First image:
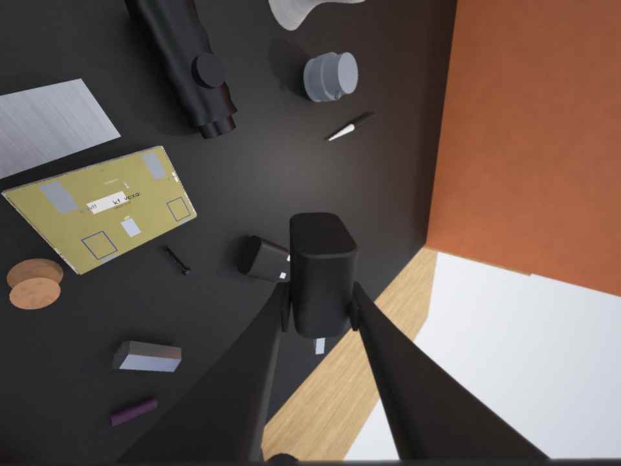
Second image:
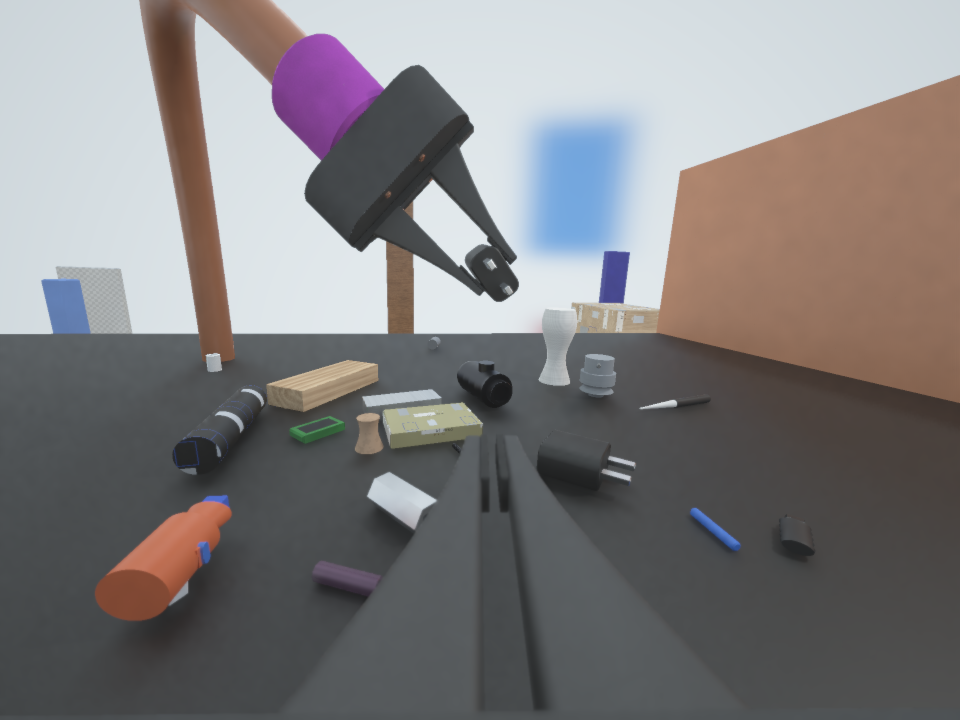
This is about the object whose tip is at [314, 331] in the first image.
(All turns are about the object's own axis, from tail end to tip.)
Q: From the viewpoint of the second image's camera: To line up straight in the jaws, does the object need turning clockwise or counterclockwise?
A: Counterclockwise
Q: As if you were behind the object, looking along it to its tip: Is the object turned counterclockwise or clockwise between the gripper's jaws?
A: Counterclockwise
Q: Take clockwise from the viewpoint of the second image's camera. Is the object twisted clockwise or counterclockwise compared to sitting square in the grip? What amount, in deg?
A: Clockwise, 8°
